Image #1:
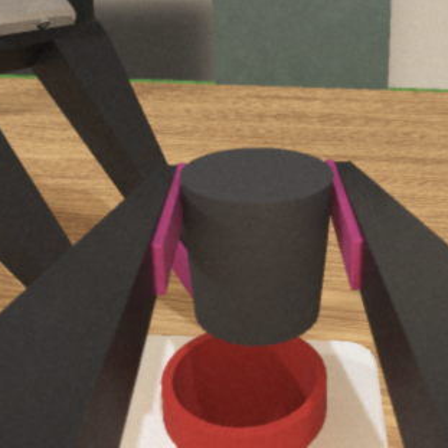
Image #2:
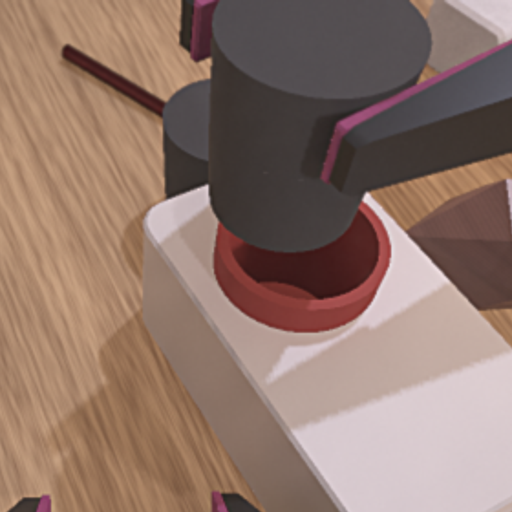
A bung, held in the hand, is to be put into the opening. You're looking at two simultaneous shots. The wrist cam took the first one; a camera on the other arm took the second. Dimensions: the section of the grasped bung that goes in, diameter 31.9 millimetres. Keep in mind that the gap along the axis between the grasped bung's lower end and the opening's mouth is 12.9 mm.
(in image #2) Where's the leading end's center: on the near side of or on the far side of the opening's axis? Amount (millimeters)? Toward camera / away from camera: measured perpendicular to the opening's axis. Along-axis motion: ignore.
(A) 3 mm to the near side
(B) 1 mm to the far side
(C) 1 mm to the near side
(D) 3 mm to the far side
A
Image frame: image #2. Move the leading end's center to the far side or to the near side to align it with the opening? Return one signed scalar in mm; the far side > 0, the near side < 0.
3
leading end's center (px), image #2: (282, 196)
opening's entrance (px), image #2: (303, 239)
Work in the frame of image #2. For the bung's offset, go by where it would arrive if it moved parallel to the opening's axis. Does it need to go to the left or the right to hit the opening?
right
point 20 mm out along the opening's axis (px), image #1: (242, 296)
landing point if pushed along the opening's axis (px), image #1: (258, 355)
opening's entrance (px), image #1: (244, 373)
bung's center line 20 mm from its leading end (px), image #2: (303, 106)
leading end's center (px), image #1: (257, 307)
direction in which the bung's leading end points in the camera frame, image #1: [-0.01, 0.97, 0.25]
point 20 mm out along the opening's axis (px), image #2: (326, 164)
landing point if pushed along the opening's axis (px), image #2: (270, 242)
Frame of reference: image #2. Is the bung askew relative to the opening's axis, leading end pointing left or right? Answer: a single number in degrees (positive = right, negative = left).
1
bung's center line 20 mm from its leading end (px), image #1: (257, 228)
